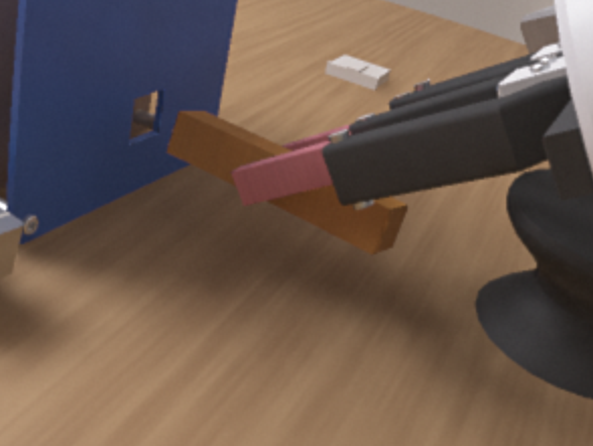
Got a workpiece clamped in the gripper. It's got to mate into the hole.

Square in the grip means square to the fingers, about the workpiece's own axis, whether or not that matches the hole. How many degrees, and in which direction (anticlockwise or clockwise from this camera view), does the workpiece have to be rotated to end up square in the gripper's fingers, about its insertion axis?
13°, anticlockwise
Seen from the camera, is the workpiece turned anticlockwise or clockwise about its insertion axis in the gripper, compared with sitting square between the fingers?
Clockwise
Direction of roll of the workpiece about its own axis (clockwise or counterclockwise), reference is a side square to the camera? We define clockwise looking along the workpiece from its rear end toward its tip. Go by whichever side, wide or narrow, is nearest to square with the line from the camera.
Counterclockwise
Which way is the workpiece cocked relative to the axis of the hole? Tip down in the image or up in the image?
Up
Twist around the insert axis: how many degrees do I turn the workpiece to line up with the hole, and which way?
12°, counterclockwise
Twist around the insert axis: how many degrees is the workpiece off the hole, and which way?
12°, clockwise
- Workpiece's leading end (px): (183,130)
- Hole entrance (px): (147,116)
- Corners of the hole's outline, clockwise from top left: (134,99), (164,89), (158,133), (129,144)
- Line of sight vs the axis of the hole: 58 degrees
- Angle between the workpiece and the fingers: 37 degrees
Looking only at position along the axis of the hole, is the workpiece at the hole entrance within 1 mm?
No
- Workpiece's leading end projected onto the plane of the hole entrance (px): (148,116)
